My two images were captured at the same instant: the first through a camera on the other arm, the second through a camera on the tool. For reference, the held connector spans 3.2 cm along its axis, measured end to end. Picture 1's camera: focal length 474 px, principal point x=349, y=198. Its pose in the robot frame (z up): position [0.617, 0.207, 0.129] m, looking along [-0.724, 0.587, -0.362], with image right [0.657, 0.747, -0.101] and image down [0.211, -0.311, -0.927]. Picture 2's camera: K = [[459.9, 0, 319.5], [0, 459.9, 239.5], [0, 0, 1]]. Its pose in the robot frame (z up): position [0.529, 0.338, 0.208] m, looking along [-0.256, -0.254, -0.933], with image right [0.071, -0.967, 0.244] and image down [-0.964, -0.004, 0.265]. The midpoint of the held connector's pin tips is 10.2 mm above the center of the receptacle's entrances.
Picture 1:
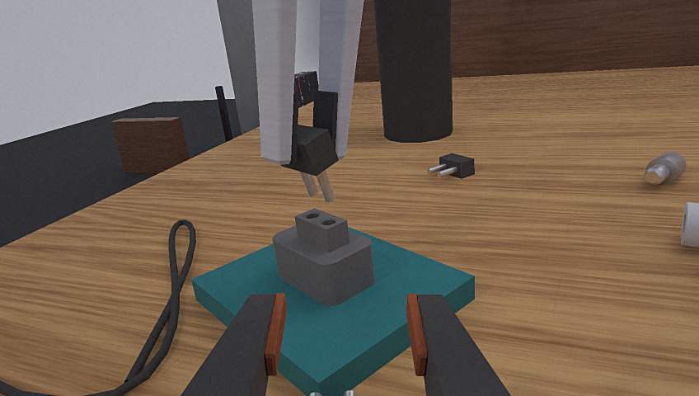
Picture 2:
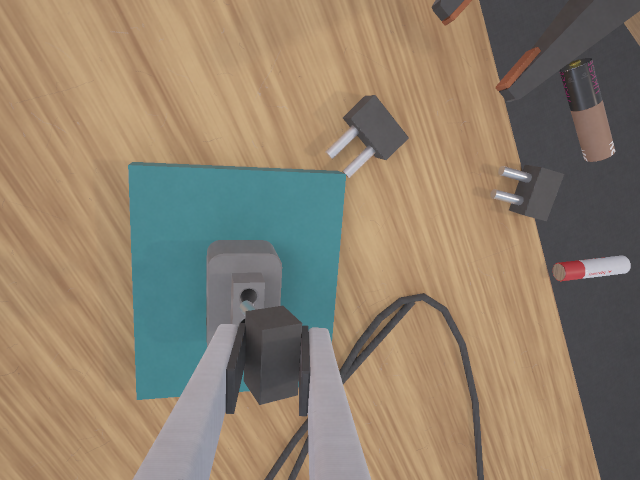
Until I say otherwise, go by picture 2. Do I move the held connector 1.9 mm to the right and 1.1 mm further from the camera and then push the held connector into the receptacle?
Not yet. Swing the held connector's tail end 14.2 deg to the left and 3.5 deg nearer to the camera, pivoting on its tip. Then make that move, and push it straight in.
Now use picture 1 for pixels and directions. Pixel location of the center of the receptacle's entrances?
x=320, y=218
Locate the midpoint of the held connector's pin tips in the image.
x=321, y=196
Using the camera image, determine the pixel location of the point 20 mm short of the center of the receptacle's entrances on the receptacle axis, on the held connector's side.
x=314, y=176
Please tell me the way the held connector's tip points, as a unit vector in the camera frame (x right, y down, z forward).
[0.29, 0.82, 0.50]
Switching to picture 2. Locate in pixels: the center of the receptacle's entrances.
x=248, y=311
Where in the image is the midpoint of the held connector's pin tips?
x=245, y=322
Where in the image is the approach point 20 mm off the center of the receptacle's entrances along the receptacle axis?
x=254, y=336
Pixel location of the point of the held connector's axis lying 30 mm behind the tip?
x=279, y=362
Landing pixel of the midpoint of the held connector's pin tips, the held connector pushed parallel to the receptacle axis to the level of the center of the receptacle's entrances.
x=243, y=310
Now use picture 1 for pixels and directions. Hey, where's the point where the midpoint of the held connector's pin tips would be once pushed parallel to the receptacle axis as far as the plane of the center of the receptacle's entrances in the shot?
x=324, y=217
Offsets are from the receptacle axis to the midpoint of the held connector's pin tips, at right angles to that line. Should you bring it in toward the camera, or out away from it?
In toward the camera
